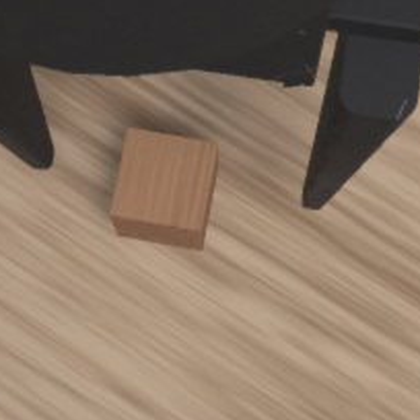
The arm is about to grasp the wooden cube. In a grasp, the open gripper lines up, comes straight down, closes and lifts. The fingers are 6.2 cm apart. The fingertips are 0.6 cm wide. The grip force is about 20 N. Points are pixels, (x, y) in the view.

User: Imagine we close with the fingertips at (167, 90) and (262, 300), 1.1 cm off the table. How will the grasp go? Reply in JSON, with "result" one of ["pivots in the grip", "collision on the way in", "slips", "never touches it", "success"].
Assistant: {"result": "slips"}
